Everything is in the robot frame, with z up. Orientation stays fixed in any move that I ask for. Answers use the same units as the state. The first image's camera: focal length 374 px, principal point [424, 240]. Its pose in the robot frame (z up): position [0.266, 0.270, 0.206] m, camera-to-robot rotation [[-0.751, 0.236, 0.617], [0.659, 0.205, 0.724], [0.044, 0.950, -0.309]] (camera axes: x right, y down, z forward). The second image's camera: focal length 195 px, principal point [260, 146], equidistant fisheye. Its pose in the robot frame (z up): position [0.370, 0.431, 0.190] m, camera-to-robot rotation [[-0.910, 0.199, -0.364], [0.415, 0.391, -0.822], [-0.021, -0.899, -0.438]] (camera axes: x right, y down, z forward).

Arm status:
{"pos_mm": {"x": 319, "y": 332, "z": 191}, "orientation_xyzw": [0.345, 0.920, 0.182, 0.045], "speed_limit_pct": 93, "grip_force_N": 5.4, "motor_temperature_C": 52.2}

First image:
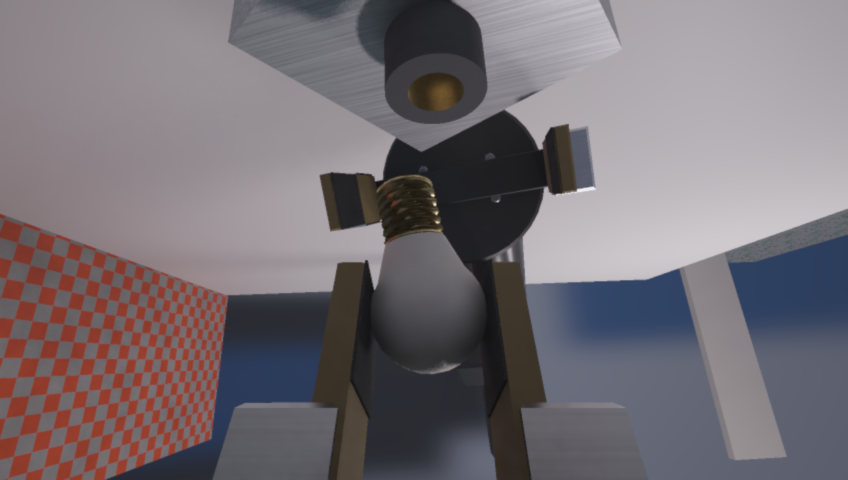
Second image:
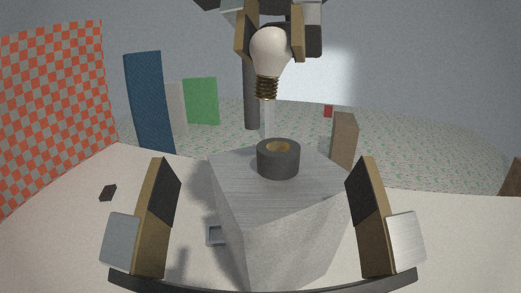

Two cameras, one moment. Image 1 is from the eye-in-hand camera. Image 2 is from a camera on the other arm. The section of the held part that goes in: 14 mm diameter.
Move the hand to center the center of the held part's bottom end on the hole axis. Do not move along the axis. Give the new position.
{"x": 314, "y": 340, "z": 191}

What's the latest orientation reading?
[0.345, 0.920, 0.182, 0.045]

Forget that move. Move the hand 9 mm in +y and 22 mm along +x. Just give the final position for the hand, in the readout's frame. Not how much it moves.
{"x": 341, "y": 341, "z": 191}
